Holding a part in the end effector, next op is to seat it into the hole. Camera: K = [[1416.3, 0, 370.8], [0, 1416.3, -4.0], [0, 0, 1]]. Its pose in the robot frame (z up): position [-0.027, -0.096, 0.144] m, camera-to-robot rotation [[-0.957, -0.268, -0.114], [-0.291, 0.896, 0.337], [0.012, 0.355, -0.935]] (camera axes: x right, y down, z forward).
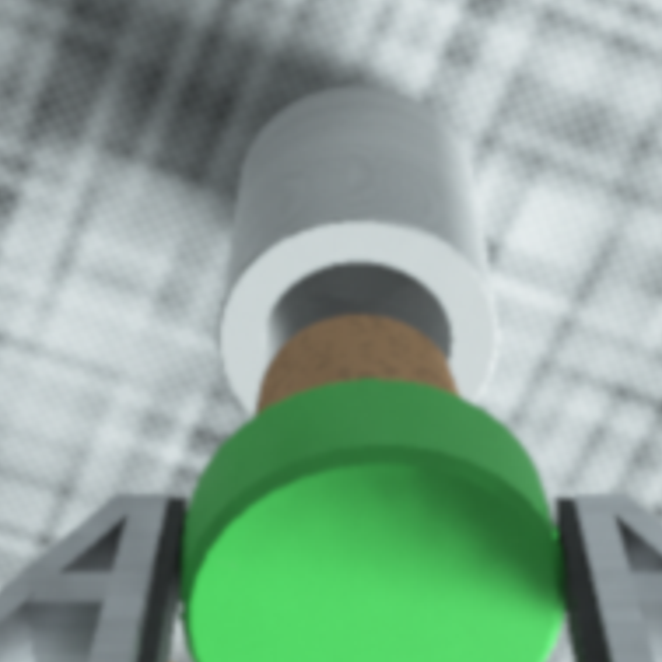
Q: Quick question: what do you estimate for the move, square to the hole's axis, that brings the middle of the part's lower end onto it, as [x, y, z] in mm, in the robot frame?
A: [-3.8, 12.0, 0.0]
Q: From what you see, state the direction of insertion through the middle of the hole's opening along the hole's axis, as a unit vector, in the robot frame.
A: [0.00, 0.00, -1.00]
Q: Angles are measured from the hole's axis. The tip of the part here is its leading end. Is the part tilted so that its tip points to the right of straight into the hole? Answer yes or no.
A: no
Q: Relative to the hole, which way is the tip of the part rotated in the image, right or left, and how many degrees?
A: Left, 2.8 degrees
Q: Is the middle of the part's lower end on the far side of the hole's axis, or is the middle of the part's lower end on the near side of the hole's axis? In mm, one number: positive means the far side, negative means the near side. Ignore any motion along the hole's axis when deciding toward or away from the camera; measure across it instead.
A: -12.6
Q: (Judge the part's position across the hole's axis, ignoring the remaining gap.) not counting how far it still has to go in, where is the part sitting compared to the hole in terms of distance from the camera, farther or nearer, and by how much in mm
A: nearer, 12.6 mm
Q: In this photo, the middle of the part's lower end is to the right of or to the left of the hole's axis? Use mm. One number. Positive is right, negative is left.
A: -0.1
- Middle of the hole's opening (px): (358, 343)
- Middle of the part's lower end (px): (357, 400)
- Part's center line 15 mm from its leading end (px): (365, 502)
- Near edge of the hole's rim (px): (357, 260)
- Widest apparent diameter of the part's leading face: 198 px
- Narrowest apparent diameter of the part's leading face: 165 px
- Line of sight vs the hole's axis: 34.6°
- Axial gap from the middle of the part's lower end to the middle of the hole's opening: 28.1 mm
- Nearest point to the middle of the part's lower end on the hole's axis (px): (359, 502)
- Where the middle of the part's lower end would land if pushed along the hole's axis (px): (356, 252)
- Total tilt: 2.9°
